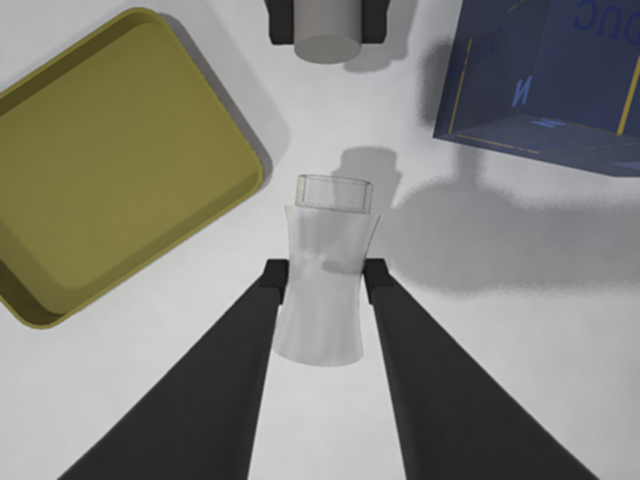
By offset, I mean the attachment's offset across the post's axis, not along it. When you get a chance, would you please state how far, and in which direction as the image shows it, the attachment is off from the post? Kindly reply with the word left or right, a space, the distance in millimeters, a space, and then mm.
right 3 mm
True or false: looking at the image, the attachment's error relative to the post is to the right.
True
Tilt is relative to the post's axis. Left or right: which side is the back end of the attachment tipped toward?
Left
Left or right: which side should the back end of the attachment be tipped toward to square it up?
Right
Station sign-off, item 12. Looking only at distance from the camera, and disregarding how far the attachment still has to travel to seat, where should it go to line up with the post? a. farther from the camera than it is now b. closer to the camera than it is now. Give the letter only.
b
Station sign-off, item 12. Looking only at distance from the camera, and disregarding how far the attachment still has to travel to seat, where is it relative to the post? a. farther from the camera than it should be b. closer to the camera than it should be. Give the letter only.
a
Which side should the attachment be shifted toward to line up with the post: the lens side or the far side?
the lens side
